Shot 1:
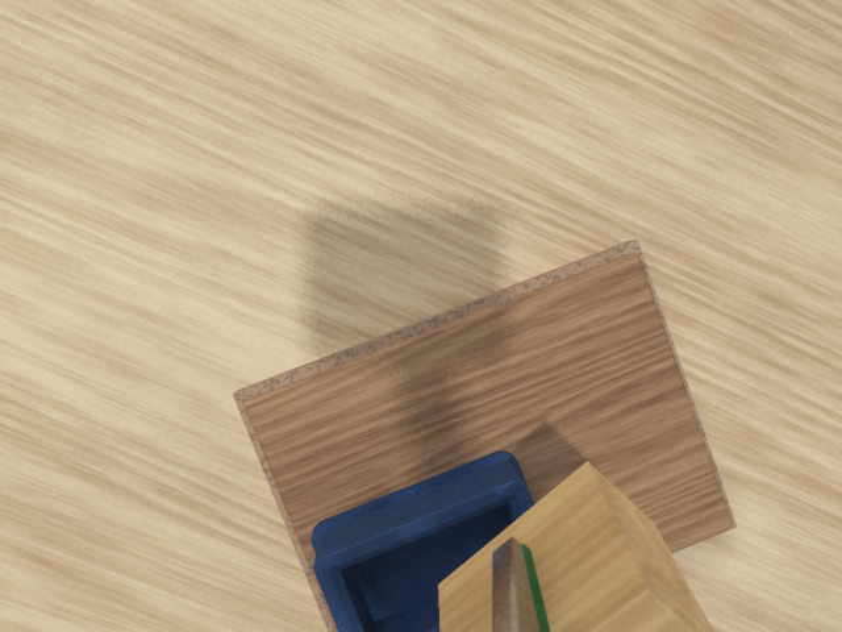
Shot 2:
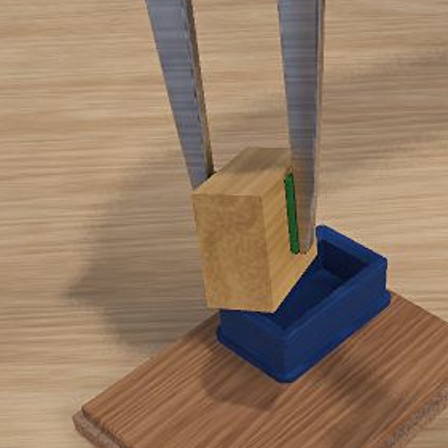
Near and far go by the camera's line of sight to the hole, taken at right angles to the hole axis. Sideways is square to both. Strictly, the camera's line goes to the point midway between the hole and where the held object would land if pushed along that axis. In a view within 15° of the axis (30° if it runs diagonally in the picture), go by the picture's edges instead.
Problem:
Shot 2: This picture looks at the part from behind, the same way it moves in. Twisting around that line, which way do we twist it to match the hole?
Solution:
Clockwise.
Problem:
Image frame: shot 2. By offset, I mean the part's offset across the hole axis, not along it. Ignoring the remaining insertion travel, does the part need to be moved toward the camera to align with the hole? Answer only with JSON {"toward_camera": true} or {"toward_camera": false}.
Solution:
{"toward_camera": false}
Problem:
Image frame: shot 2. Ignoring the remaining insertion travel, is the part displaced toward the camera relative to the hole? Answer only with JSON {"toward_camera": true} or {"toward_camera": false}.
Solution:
{"toward_camera": true}
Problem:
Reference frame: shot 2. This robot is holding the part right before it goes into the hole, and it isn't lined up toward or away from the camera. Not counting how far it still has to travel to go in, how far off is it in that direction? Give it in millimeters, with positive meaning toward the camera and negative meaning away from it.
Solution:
+19.8 mm
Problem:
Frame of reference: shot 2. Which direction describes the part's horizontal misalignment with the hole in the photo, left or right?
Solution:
Left
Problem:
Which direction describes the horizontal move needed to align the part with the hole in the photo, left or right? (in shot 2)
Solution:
Right
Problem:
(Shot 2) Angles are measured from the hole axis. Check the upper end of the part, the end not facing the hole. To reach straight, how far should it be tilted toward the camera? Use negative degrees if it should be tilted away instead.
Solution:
16°
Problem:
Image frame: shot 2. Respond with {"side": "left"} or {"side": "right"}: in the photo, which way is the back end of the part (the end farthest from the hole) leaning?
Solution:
{"side": "left"}
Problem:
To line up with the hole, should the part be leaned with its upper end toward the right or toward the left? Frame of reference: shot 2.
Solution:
Its upper end should be leaned toward the right.
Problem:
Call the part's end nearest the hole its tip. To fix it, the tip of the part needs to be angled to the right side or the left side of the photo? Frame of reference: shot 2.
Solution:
It needs to be angled to the left side.
